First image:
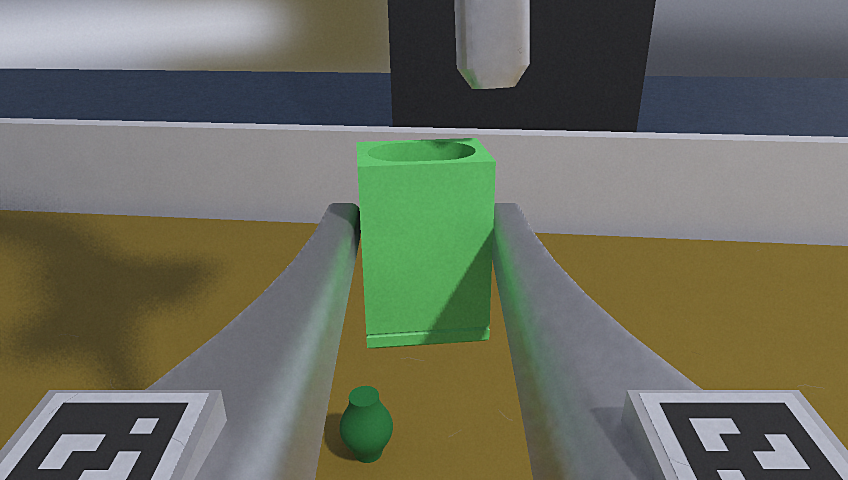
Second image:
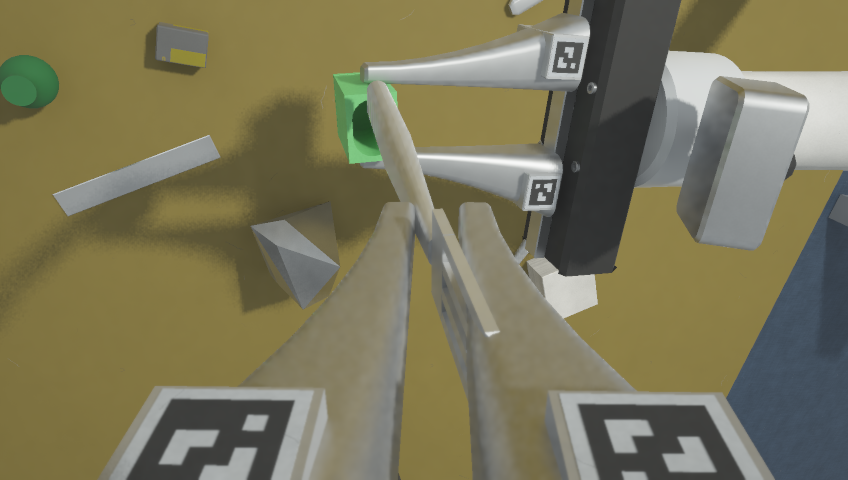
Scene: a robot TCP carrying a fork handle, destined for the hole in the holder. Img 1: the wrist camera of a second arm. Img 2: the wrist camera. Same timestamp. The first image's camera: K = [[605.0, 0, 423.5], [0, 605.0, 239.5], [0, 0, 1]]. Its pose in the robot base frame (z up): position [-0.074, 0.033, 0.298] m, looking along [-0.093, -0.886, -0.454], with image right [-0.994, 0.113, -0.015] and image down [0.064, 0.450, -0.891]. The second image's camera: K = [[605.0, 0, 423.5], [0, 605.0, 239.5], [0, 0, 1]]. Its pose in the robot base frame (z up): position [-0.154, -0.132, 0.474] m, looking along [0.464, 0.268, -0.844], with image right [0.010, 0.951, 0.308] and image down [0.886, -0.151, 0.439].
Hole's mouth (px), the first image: (421, 151)
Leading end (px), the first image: (493, 87)
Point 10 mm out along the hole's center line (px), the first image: (421, 100)
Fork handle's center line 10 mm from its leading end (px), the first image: (492, 33)
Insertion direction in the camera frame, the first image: [0.01, 0.92, 0.39]
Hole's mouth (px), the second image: (372, 128)
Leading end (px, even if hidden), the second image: (376, 98)
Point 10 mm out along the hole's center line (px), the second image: (377, 136)
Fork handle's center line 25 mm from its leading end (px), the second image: (385, 120)
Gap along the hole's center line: 12.3 mm
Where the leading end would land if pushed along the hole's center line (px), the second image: (370, 90)
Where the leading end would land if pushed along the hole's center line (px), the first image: (491, 148)
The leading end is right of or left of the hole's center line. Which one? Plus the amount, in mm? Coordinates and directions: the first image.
14.1 mm right
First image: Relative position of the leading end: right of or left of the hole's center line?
Right
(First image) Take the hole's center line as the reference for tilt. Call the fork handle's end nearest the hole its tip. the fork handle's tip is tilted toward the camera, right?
yes
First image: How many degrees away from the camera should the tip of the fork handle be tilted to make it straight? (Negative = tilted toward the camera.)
3°
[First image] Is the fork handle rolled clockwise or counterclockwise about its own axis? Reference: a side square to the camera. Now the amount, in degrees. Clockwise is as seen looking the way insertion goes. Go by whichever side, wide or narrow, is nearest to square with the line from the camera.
12 deg counterclockwise
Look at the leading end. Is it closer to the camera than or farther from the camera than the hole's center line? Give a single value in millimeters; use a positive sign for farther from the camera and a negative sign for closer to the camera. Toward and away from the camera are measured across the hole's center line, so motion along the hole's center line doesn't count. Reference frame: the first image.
2.3
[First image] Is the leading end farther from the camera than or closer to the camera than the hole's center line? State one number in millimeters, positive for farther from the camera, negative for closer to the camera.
2.3
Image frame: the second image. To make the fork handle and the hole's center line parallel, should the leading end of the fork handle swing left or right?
Left
